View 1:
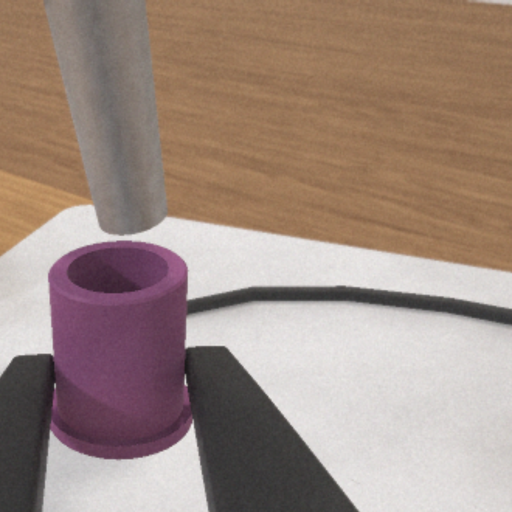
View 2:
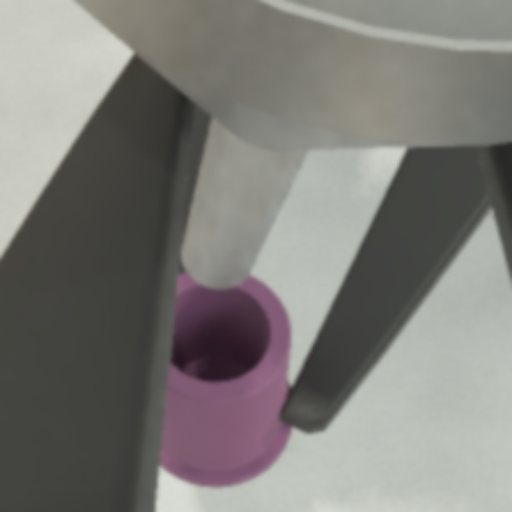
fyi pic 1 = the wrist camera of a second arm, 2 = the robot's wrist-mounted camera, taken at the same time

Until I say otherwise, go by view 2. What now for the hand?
Tilt the grasped funnel's tail end 10° to the left, pivoting on its tip. Shift the grasped funnel 5 mm toward the viewer. Then guide it straight in.
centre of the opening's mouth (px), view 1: (117, 269)
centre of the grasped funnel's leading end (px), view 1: (132, 217)
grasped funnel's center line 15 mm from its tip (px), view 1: (113, 105)
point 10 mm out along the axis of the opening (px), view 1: (116, 201)
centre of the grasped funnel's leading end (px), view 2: (217, 257)
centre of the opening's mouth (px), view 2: (215, 331)
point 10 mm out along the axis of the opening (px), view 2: (215, 294)
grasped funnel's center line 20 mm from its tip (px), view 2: (248, 167)
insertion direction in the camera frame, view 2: [0.04, 0.55, 0.83]
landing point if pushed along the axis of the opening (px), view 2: (217, 295)
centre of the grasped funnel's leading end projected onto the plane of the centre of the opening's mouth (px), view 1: (133, 284)
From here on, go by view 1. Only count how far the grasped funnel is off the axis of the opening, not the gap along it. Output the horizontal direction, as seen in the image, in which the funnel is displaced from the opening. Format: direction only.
right
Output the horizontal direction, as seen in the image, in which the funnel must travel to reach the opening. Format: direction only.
left
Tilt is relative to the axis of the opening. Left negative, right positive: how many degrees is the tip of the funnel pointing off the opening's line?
9°
